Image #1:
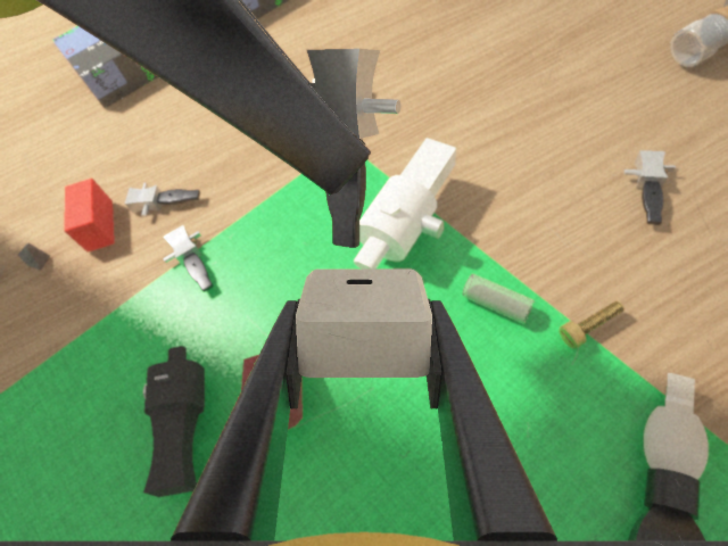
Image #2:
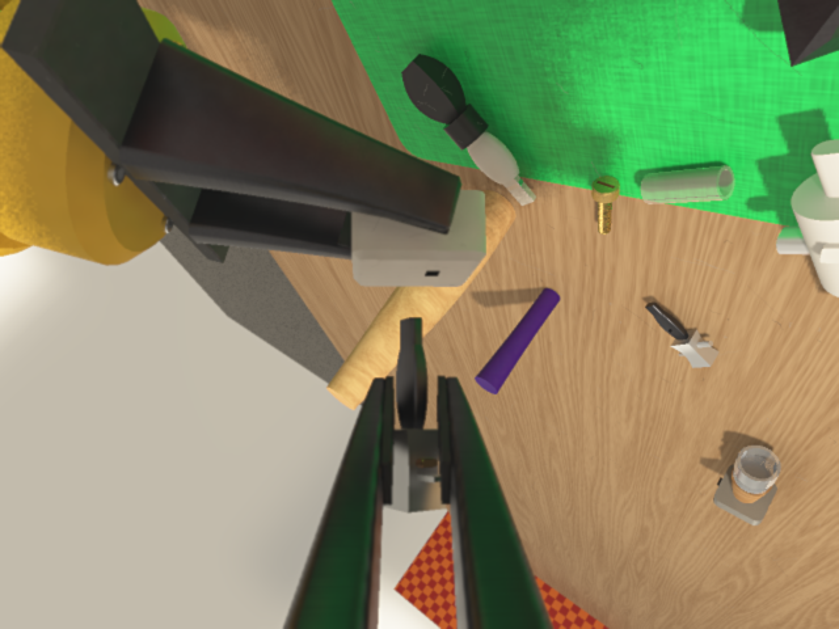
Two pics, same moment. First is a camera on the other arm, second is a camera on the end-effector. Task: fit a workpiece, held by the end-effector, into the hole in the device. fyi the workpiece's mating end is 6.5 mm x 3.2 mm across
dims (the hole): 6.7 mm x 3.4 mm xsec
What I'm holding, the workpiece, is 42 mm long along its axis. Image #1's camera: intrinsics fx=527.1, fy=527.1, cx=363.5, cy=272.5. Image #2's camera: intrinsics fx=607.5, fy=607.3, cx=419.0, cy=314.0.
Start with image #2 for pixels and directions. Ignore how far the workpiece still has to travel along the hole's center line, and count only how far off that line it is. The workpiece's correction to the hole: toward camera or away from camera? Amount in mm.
Away from camera, 3.6 mm.
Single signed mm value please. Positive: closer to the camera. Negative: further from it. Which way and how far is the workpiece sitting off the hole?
3.6
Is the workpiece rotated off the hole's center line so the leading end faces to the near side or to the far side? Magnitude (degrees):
0 degrees
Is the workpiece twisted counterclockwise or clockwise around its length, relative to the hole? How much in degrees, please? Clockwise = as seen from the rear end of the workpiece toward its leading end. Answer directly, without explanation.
clockwise, 26 degrees
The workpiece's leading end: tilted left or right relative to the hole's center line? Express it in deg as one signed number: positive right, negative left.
0
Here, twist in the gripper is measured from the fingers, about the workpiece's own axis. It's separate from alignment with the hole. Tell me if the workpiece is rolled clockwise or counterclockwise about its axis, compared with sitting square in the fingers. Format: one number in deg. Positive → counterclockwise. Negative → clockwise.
-31
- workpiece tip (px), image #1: (346, 244)
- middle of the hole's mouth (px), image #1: (359, 281)
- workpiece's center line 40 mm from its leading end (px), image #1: (344, 62)
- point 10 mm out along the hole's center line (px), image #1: (359, 244)
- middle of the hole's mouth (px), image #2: (432, 273)
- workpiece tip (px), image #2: (410, 318)
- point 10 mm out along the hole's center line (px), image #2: (432, 314)
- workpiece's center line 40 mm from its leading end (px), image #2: (412, 496)
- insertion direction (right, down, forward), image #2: [-0.01, -0.99, 0.17]
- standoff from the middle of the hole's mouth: 11.6 mm
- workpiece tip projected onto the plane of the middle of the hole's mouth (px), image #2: (410, 270)
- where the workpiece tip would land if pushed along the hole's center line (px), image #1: (346, 290)
